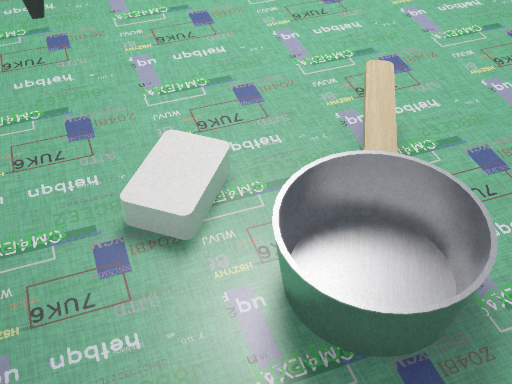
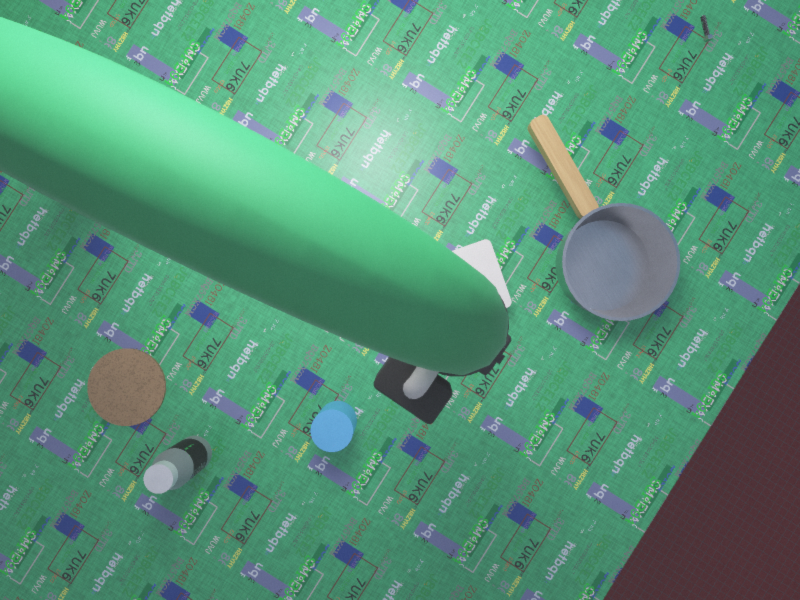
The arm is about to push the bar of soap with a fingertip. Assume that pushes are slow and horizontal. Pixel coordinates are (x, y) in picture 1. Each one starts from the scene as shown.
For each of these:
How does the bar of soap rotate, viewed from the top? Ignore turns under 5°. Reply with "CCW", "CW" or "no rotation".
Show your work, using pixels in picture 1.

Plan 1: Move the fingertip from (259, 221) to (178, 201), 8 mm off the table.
Center of mass: (178, 181)
Looking along the push, its line passes 15 mm left of the center of mass.
Pushing on the left turns it clockwise.
Answer: CW

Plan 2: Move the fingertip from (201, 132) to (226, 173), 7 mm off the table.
Center of mass: (178, 181)
Looking along the push, its line passes 38 mm left of the center of mass.
Pushing on the left turns it clockwise.
Answer: CW

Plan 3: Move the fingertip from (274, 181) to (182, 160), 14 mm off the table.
Center of mass: (178, 181)
Looking along the push, its line passes 21 mm right of the center of mass.
Pushing on the right turns it counterclockwise.
Answer: CCW

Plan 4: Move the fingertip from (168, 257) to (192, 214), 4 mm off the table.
Center of mass: (178, 181)
Looking along the push, its line passes 19 mm right of the center of mass.
Pushing on the right turns it counterclockwise.
Answer: CCW

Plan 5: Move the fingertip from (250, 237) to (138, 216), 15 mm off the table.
Center of mass: (178, 181)
Looking along the push, its line passes 43 mm left of the center of mass.
Pushing on the left turns it clockwise.
Answer: CW
